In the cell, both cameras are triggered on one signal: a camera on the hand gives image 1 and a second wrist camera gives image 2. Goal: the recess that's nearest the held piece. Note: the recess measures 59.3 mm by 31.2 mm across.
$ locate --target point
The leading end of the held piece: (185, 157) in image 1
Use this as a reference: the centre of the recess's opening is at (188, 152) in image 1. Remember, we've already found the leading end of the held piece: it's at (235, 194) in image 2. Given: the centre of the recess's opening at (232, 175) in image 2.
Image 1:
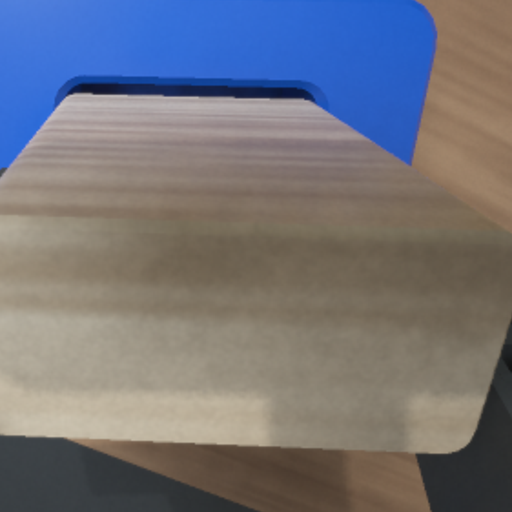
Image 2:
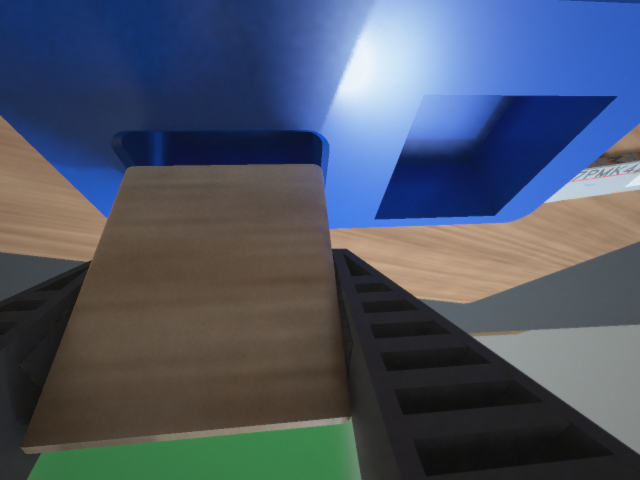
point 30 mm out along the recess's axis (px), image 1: (200, 201)
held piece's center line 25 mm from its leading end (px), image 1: (195, 200)
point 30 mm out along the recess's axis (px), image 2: (224, 254)
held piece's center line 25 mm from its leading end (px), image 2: (228, 264)
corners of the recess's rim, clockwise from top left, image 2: (110, 136), (324, 135), (318, 203), (160, 207)
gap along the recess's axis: 7.4 mm
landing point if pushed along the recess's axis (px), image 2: (236, 178)
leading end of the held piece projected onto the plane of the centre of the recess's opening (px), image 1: (183, 147)
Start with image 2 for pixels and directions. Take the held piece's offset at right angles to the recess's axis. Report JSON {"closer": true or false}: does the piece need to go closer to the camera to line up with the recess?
{"closer": true}
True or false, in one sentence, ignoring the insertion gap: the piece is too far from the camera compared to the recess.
True, it is too far from the camera.
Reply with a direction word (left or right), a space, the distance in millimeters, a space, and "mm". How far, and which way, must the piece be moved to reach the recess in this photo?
left 1.4 mm
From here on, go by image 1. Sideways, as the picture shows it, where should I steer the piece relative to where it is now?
Further right
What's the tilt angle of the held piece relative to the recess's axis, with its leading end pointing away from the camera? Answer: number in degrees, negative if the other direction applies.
0
